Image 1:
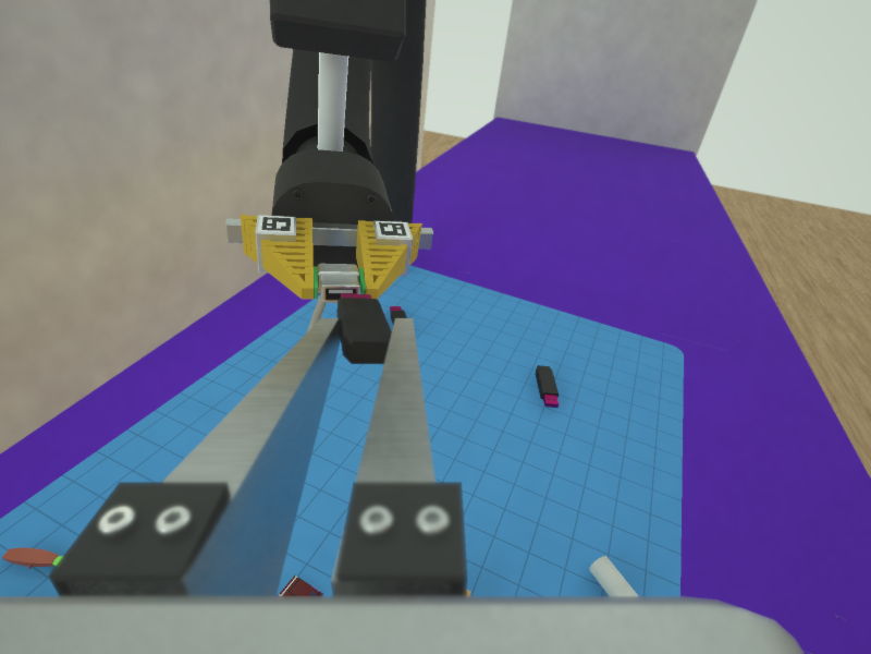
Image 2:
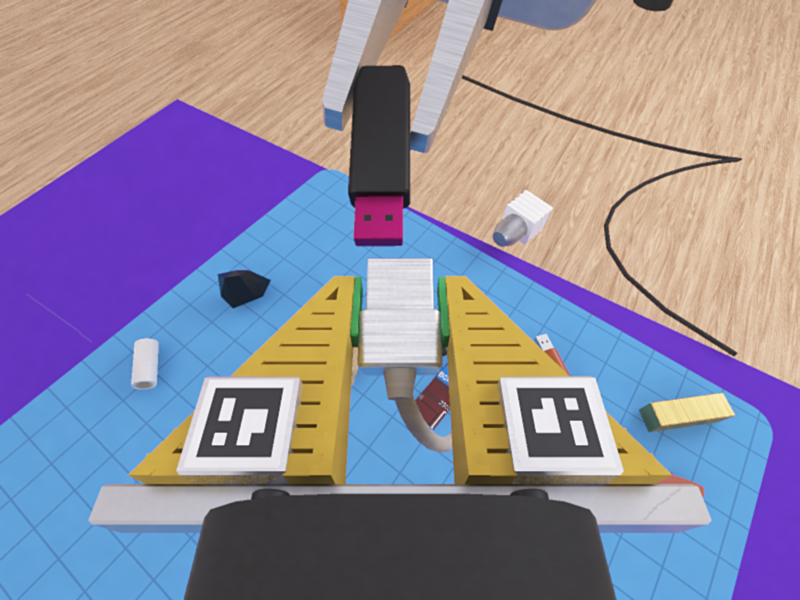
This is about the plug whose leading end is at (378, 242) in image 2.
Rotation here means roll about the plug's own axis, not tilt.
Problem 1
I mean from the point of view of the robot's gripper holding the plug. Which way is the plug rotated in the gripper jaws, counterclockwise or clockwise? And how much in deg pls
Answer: 7 degrees clockwise
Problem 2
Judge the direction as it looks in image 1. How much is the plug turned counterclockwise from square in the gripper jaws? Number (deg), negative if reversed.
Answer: -7
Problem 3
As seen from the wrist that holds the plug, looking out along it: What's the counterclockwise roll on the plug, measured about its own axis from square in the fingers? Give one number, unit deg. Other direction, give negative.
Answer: -7
